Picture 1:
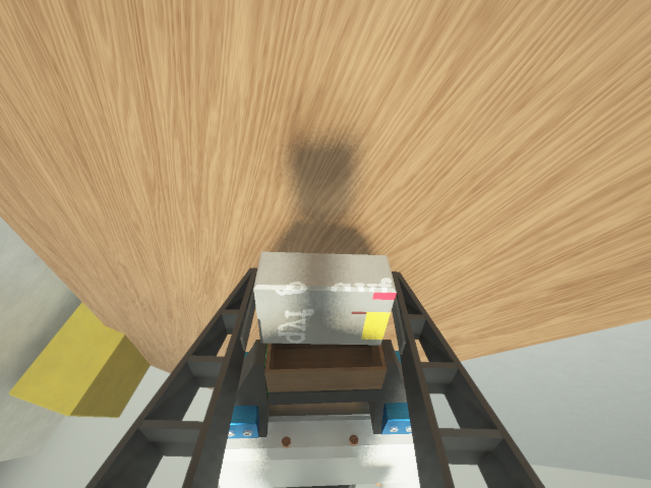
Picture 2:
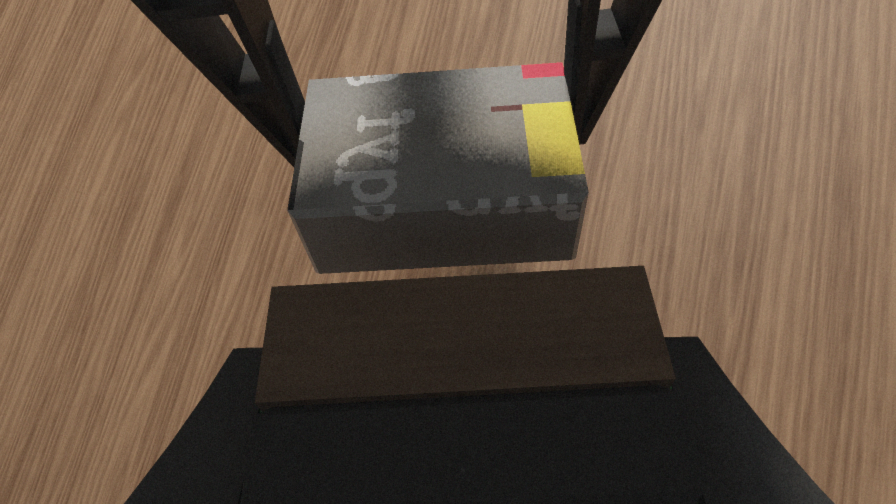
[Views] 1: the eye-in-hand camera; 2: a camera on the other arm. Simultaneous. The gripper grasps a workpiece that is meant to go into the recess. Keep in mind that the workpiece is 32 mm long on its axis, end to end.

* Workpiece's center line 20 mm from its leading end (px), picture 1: (323, 292)
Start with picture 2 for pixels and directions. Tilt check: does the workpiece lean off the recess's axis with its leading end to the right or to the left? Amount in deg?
Left, 1°
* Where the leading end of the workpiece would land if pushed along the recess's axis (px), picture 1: (320, 346)
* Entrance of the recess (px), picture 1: (325, 347)
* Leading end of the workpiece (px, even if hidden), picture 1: (320, 326)
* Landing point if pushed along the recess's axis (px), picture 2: (444, 319)
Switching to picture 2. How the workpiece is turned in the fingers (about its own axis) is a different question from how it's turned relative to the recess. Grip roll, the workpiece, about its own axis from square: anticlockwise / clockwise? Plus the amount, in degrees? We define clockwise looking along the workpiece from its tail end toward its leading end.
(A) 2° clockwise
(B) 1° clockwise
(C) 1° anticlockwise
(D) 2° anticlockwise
D
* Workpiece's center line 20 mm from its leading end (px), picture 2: (439, 150)
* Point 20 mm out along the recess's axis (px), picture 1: (326, 319)
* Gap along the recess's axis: 14.4 mm
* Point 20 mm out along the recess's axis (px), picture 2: (452, 209)
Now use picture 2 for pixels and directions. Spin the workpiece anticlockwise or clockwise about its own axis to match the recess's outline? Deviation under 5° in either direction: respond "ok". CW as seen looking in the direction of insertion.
ok
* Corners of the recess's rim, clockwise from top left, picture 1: (272, 331), (375, 328), (382, 366), (269, 369)
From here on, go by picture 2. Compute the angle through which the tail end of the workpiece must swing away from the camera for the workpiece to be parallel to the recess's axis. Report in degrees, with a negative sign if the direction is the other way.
0
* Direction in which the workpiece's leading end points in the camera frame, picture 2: [0.02, 0.82, -0.57]
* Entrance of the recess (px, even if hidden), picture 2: (459, 315)
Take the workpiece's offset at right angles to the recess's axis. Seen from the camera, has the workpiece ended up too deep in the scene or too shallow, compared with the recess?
Too deep
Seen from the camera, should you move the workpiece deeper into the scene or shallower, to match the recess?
Shallower
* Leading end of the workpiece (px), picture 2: (440, 240)
